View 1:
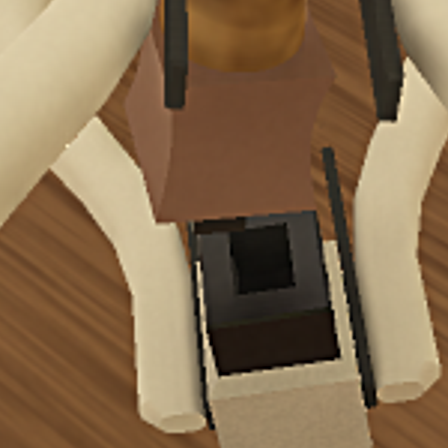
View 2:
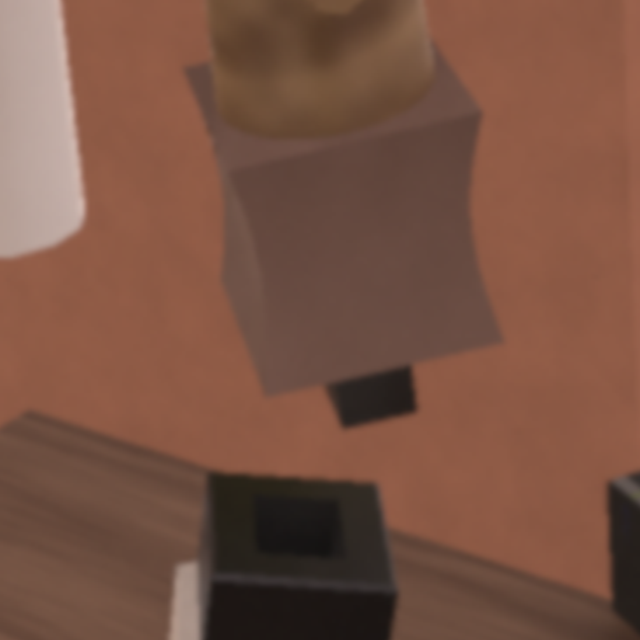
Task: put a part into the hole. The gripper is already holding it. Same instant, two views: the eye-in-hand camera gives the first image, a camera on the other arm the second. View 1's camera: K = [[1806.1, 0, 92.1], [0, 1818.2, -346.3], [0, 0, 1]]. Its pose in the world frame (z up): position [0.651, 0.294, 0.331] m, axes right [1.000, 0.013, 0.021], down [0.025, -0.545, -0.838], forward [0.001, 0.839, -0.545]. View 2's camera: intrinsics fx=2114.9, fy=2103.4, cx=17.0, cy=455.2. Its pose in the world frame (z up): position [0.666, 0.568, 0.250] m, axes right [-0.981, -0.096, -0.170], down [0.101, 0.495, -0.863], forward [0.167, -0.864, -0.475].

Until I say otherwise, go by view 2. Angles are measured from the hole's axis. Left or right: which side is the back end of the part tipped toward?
Left
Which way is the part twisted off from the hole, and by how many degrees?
Counterclockwise, 9°
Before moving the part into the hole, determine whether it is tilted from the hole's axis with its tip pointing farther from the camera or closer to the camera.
Farther
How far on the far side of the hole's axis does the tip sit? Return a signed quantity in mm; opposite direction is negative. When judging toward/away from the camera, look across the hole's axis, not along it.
1.8
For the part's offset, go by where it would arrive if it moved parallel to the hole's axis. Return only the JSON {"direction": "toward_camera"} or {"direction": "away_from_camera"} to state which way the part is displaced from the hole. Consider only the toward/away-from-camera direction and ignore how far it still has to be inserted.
{"direction": "away_from_camera"}
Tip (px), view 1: x=211, y=208
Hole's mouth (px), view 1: x=261, y=258
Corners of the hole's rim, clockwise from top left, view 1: x=227, y=231, x=286, y=222, x=295, y=286, x=234, y=295
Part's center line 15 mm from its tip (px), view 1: x=222, y=102
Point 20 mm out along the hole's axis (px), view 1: x=234, y=136
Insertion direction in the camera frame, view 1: [0.19, 0.82, 0.53]
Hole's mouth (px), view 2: x=298, y=525
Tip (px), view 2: x=368, y=396
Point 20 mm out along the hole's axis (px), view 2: x=329, y=292
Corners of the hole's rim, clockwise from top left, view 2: x=252, y=494, x=338, y=500, x=347, y=559, x=256, y=553
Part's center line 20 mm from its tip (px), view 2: x=334, y=160
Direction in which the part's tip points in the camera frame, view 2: [0.21, 0.81, 0.54]
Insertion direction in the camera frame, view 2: [-0.04, 0.86, 0.50]
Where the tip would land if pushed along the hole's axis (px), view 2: x=349, y=520
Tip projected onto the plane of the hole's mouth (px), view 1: x=226, y=273
